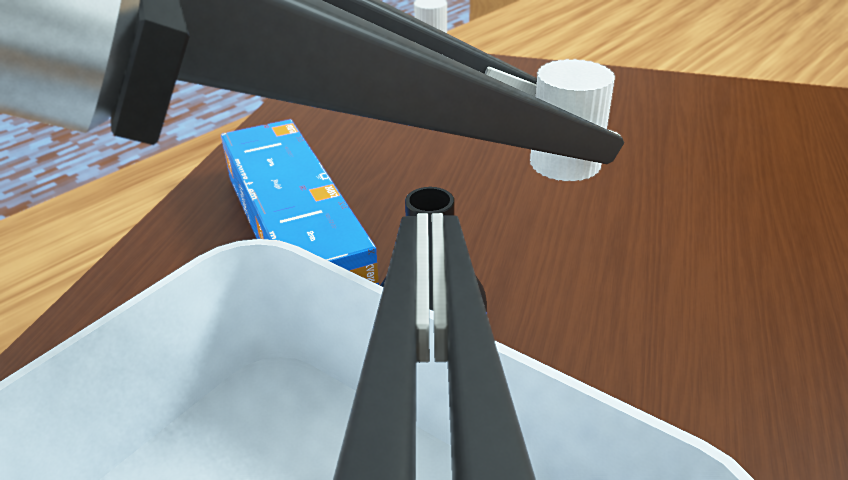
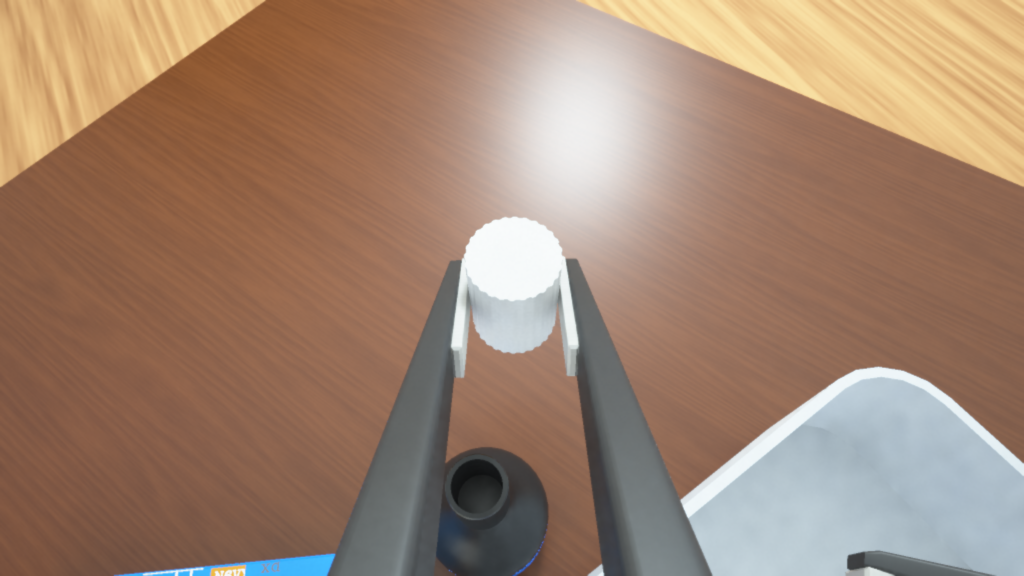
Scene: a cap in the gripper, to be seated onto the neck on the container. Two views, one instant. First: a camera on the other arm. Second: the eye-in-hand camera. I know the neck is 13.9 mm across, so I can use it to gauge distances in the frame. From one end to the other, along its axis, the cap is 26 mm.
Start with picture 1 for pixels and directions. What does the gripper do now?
Move the cap 36.7 mm left and 8.1 mm to the near side. Then guide it straight on.
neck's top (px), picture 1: x=429, y=199
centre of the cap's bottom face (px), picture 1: x=565, y=162
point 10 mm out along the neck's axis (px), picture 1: x=429, y=168
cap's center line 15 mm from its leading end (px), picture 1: x=571, y=112
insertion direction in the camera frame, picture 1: [0.01, 0.79, 0.61]
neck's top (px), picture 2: x=476, y=485
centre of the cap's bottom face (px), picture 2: x=514, y=315
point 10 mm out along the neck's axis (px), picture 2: x=473, y=476
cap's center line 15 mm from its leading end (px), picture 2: x=513, y=283
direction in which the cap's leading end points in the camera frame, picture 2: [0.01, 0.48, 0.87]
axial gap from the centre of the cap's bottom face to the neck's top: 8.7 mm
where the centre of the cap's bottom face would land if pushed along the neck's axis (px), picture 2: x=514, y=331
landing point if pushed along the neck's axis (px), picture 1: x=562, y=189
